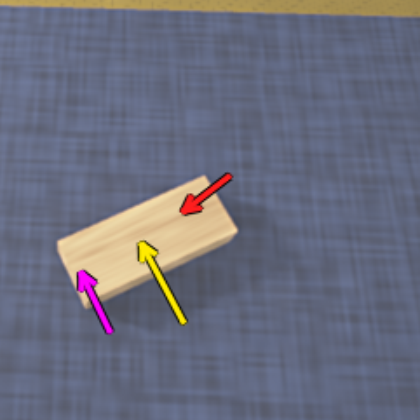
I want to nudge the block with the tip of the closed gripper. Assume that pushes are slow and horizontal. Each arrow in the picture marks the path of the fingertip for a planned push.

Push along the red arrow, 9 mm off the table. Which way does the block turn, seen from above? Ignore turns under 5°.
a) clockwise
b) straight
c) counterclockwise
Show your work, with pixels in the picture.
The push goes from (228, 176) to (184, 211).
In the picture, it goes mostly left.
The center of mass is at (146, 241).
The push's line passes through the center of mass.
Pushing left, through the center of mass, slides it with almost no turn.
Answer: b
